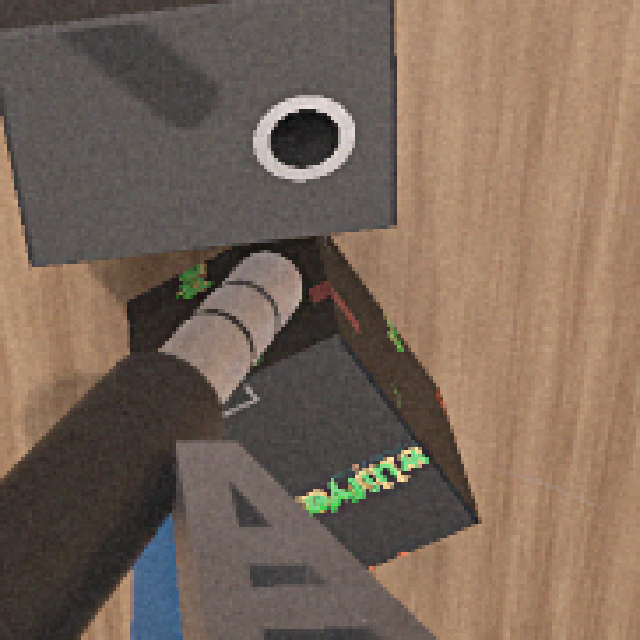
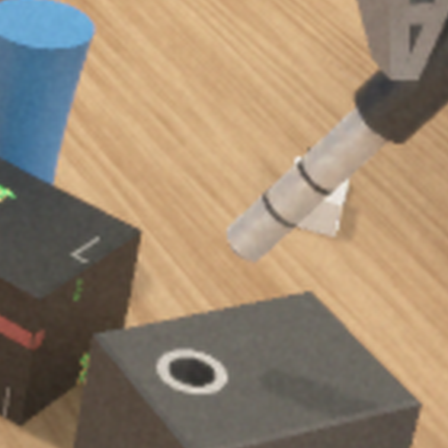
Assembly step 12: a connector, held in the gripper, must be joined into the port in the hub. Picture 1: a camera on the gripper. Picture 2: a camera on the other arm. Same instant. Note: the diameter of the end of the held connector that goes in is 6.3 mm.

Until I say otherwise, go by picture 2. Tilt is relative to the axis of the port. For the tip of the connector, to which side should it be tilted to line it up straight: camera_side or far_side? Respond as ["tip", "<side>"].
["tip", "camera_side"]

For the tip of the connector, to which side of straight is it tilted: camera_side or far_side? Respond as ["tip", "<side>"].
["tip", "far_side"]

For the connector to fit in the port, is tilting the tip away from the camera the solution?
No

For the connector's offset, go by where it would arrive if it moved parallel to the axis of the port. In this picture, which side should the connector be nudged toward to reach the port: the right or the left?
It should be nudged toward the left.

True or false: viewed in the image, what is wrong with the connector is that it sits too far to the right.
True

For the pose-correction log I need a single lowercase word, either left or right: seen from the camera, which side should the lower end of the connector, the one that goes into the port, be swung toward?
right

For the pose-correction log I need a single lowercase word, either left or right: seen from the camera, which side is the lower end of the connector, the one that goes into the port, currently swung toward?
left

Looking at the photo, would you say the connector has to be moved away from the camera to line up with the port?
No

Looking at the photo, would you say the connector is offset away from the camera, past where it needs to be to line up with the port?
Yes
